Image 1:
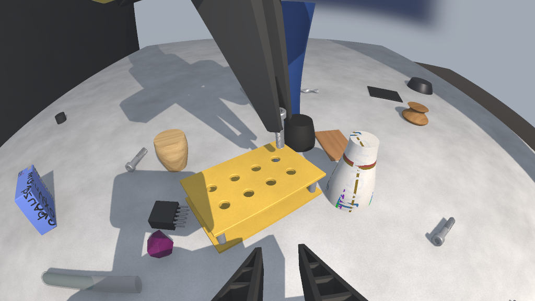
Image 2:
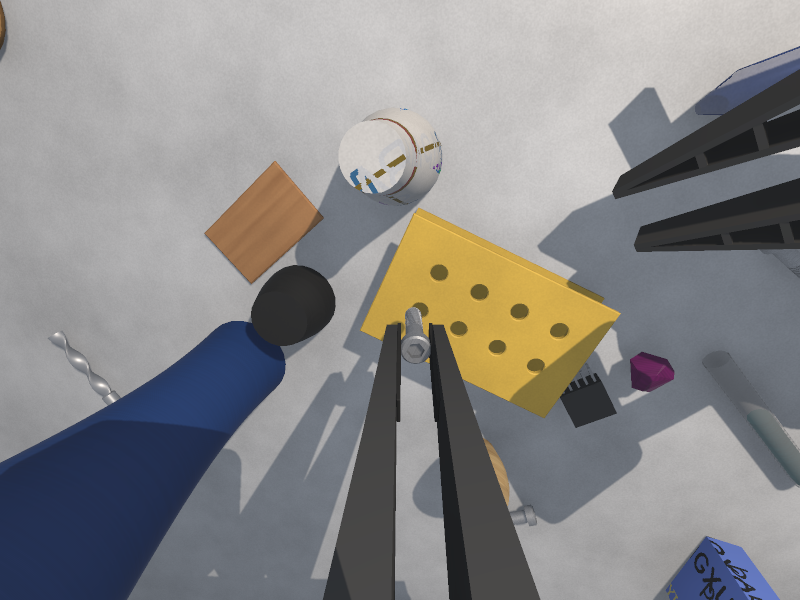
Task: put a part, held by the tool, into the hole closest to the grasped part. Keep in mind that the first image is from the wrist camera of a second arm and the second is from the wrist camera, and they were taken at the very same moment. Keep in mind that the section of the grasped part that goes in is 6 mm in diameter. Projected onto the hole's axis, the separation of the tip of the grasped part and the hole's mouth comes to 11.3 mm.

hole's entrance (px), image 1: [275, 158]
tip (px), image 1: [280, 146]
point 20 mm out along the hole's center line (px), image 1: [276, 135]
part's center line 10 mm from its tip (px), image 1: [279, 134]
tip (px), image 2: [413, 314]
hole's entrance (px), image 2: [419, 311]
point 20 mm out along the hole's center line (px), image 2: [414, 331]
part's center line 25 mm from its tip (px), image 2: [415, 344]
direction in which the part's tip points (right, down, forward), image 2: [0.00, -0.33, 0.94]
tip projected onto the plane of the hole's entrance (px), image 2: [416, 303]
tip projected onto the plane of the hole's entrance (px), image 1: [279, 159]
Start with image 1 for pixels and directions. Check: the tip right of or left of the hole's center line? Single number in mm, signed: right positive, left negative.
3.2
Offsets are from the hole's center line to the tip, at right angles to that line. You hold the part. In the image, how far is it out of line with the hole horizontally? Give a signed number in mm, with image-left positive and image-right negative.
-3.2 mm
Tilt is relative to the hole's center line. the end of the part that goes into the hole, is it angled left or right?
right
